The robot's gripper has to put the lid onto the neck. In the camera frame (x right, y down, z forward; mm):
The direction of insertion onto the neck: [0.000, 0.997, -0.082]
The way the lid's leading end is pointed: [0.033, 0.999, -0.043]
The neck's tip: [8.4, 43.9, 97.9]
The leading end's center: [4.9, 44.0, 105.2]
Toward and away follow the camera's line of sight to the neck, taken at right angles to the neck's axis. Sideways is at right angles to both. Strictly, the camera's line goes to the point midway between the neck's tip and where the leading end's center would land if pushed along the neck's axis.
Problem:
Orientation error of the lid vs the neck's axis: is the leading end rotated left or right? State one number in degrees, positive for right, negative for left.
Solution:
2

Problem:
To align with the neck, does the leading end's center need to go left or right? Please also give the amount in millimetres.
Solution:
3.9 mm right

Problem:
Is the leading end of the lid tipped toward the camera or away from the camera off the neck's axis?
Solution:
away

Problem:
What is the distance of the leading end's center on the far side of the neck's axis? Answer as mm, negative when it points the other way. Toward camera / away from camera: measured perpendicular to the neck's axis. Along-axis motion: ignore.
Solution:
7.0
